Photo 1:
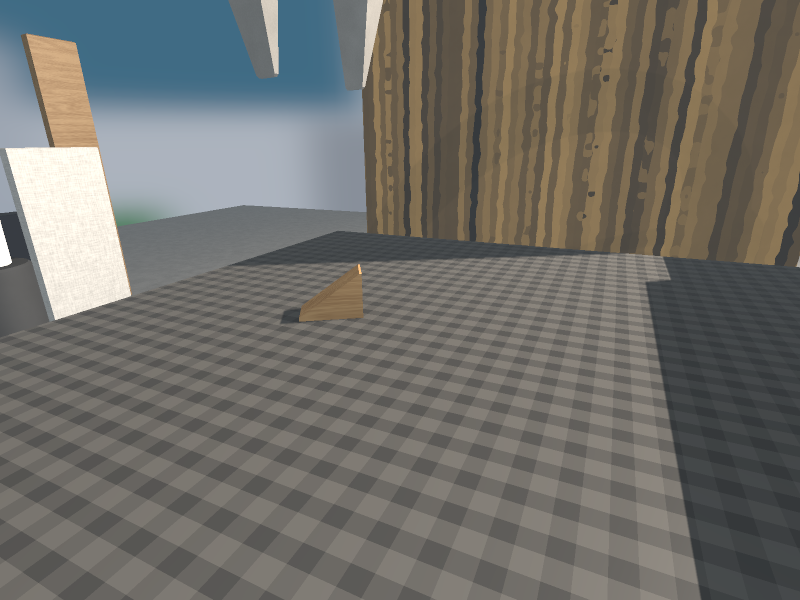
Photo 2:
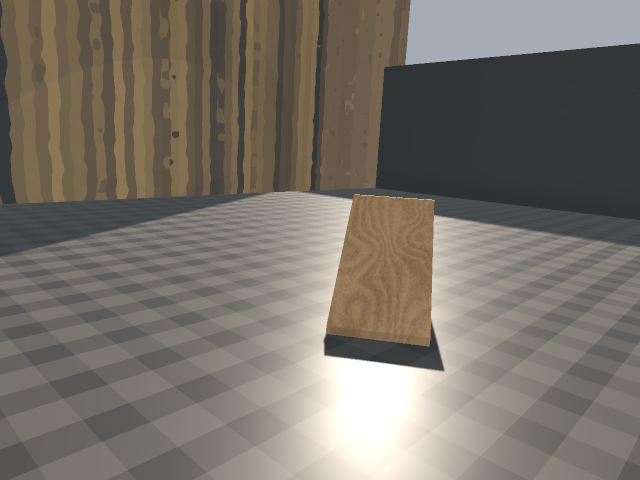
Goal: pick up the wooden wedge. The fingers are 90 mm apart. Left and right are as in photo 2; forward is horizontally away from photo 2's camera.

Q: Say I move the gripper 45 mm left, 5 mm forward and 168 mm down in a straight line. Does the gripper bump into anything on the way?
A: No
